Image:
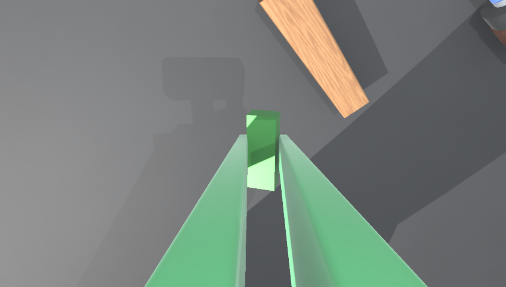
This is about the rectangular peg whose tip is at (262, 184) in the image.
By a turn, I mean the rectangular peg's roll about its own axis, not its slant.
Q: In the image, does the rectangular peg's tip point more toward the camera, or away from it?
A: Away
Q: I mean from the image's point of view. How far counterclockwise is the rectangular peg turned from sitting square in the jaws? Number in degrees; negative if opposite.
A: -16.6
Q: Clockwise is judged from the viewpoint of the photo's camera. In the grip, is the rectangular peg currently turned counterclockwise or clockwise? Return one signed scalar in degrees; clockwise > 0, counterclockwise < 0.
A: 16.6
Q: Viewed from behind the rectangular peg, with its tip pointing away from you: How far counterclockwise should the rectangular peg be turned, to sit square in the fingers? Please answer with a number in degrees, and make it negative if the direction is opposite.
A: 16.6
